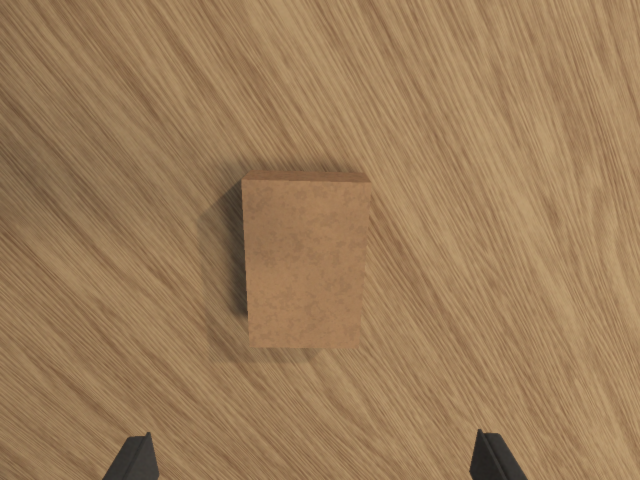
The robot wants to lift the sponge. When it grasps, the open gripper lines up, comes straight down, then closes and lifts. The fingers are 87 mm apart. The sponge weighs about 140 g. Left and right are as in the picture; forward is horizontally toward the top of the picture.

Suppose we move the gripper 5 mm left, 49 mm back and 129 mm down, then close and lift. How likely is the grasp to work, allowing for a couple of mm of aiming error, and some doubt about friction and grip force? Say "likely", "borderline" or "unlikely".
borderline

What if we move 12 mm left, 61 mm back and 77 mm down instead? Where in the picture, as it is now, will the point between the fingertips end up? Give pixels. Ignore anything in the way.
[293, 406]

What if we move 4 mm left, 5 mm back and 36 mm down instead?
[305, 374]

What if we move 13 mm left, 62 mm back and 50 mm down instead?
[287, 453]

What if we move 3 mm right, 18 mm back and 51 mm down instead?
[323, 374]

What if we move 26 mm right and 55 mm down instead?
[378, 332]

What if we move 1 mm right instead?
[317, 451]

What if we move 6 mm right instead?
[338, 451]
